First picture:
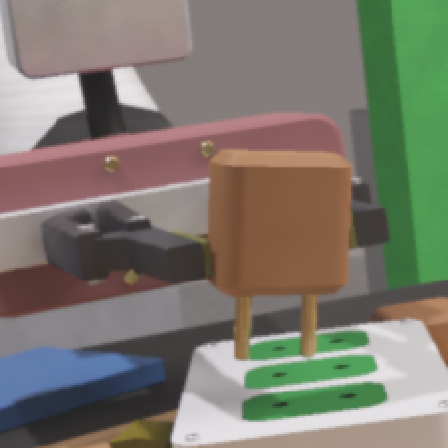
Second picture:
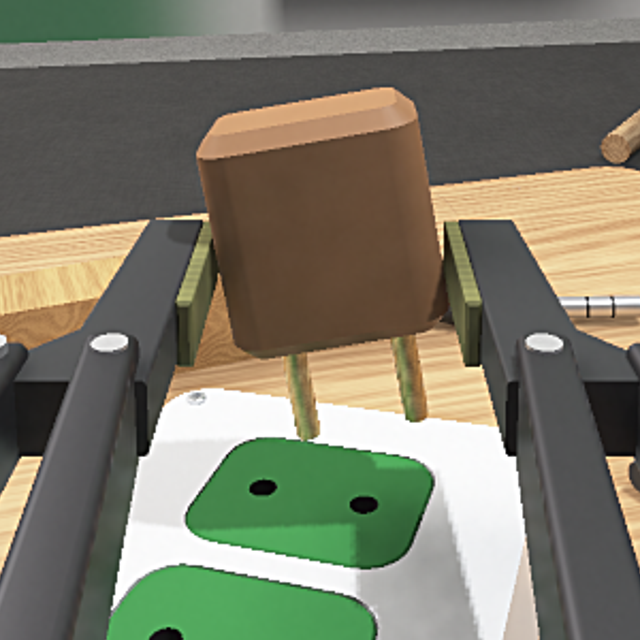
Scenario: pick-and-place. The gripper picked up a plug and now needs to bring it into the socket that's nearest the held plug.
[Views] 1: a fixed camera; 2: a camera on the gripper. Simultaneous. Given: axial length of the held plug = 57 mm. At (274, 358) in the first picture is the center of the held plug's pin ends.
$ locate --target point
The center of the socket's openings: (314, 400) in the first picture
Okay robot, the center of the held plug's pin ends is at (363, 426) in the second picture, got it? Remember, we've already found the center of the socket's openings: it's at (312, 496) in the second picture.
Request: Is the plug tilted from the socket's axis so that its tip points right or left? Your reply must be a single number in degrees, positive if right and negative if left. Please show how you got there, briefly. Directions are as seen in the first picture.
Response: Tip at (274, 358)
50 mm back along its center line: (280, 178)
If it were straight, that would be at (253, 179)
The difference has a component of 26.7 px right
At about 3.71 px/mm, that's 26.7 / 3.71 = 7.2 mm
Its rear end leans asin(7.2 / 50) = 8° that way, so its tip points left
So: -8

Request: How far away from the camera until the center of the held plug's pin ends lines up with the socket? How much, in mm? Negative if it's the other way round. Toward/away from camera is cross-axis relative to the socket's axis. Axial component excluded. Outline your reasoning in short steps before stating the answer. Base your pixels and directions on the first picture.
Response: The first picture: tip at (274, 358), socket at (314, 400)
The second picture: tip at (363, 426), socket at (312, 496)
Let g be the gap along the axis, d the offset away from the first picture's camera, and s the offset to the right in the first picture
s ≈ -9.4 mm
In the first picture it looks 13.1 mm out along the axis: 0.97 g + 0.24 d = 13.1
In the second picture it looks 10.4 mm out along the axis: 0.83 g - 0.52 d + 0.19 s = 10.4
Solving: g = 13.8 mm, d = -1.3 mm
So: +1.3

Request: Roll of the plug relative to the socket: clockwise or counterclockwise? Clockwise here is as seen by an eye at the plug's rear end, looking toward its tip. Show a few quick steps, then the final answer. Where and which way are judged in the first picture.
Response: Across its tip, its midline runs from (234, 359) to (314, 356)
Matched to the socket, that would run from (232, 357) to (316, 358)
So it's rolled about 18° counterclockwise
So: Counterclockwise

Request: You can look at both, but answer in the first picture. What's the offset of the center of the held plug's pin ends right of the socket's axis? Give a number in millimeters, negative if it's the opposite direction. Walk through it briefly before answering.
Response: Tip at (274, 358), socket at (314, 400)
Gap along the axis ≈ 13.9 mm
Pushed straight in, it lands at (280, 406)
Its miss has a component of 34.0 px left
Scale that way ≈ 3.62 px/mm
Offset = 34.0 / 3.62 = 9.4 mm
So: -9.4
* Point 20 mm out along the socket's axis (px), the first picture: (306, 331)
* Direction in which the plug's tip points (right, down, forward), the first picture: [-0.05, 0.99, 0.11]
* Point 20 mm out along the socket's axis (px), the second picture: (308, 391)
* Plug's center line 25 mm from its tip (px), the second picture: (338, 291)
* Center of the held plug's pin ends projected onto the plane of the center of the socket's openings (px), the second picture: (365, 499)
